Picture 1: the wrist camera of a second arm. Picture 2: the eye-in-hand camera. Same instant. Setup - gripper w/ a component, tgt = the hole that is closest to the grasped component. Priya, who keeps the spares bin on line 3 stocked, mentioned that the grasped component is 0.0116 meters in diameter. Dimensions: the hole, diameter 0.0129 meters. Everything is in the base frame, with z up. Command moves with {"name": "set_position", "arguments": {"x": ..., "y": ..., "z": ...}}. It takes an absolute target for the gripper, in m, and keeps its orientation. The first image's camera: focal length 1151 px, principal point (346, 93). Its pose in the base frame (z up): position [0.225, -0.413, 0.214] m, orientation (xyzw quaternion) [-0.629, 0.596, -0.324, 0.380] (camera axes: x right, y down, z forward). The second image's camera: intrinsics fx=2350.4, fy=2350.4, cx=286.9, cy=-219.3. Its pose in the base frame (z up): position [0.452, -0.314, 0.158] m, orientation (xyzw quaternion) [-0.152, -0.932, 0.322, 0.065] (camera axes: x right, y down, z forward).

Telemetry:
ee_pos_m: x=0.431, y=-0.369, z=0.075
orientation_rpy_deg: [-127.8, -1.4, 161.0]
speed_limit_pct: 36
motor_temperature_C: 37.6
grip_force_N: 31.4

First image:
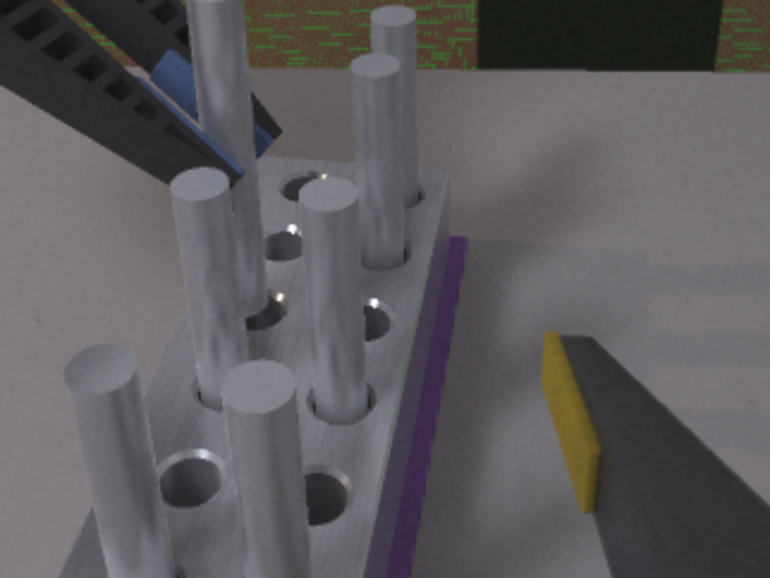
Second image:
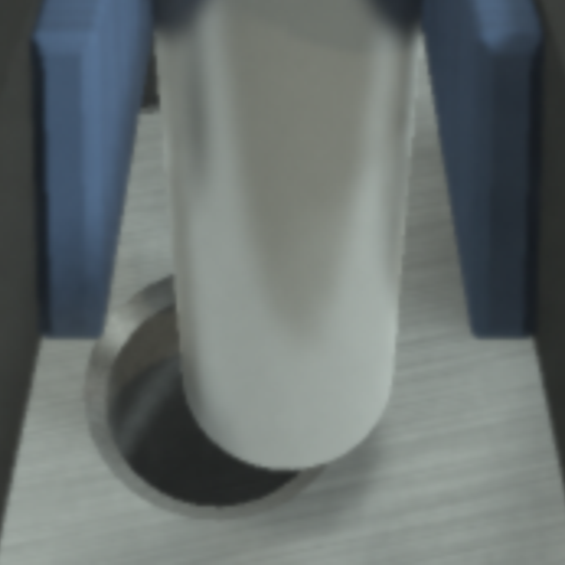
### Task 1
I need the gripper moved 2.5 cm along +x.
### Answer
{"name": "set_position", "arguments": {"x": 0.456, "y": -0.369, "z": 0.075}}

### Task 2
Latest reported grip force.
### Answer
31.4 N
